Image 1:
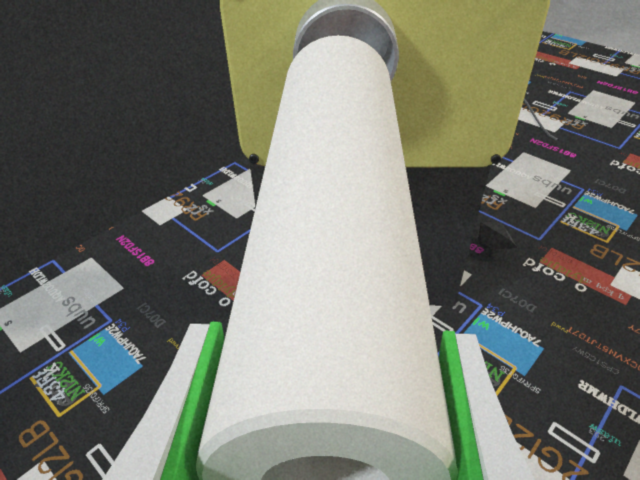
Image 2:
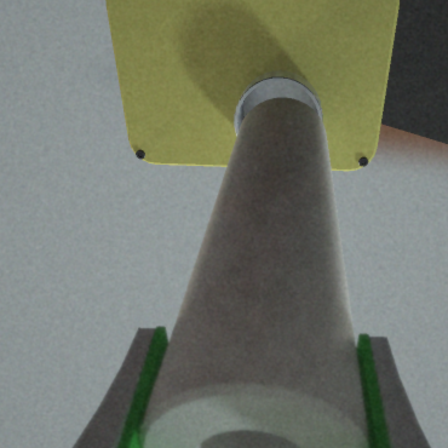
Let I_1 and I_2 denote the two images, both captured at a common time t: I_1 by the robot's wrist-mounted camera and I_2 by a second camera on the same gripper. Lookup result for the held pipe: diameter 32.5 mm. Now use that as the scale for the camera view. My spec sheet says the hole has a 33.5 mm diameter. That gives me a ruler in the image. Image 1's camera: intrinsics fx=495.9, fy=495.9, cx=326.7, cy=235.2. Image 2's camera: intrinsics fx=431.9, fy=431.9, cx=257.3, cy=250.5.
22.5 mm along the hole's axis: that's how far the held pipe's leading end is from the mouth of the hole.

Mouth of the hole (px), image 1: (345, 60)
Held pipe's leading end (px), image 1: (337, 89)
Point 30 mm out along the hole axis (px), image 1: (346, 100)
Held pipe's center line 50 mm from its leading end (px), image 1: (335, 177)
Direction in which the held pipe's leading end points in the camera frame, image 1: [0.03, -0.64, 0.77]
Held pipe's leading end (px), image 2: (281, 142)
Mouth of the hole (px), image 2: (278, 124)
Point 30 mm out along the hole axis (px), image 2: (273, 149)
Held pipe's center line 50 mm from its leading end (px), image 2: (275, 211)
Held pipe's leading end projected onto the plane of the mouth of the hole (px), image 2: (284, 124)
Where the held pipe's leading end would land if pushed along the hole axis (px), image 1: (338, 59)
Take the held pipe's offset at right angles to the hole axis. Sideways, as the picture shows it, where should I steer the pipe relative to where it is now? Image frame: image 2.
Further left
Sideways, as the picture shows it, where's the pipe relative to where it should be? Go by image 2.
Too far right
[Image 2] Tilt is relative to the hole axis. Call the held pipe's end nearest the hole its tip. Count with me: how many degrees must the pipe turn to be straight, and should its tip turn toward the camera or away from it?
2 degrees, away from the camera.
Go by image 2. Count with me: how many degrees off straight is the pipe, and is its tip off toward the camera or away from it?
2 degrees, toward the camera.
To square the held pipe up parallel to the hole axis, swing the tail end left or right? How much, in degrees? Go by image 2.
Left, 1 degree
